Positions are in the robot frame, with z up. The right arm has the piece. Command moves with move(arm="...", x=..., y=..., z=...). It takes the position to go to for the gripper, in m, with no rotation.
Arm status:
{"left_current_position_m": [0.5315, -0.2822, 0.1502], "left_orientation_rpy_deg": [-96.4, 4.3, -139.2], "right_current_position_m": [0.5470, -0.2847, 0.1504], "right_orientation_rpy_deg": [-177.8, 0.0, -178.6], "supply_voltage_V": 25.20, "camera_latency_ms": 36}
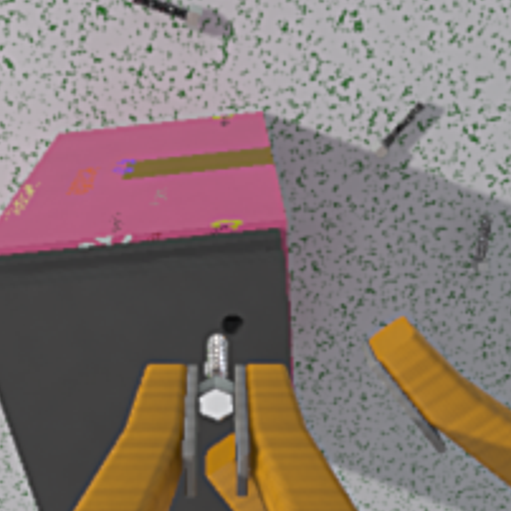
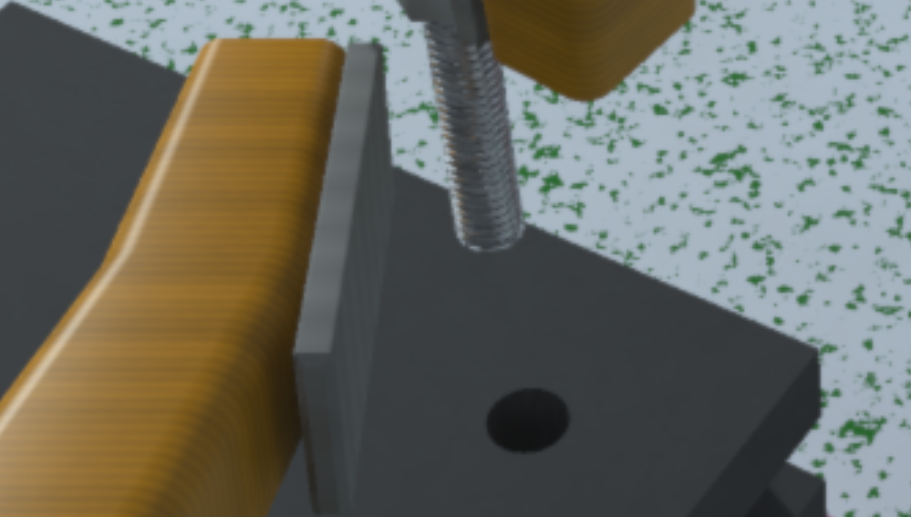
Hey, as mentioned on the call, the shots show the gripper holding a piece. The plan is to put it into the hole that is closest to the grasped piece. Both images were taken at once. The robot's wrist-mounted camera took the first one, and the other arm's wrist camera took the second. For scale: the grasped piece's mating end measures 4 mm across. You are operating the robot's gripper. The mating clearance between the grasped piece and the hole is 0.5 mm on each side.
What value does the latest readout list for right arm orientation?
[-177.8, 0.0, -178.6]
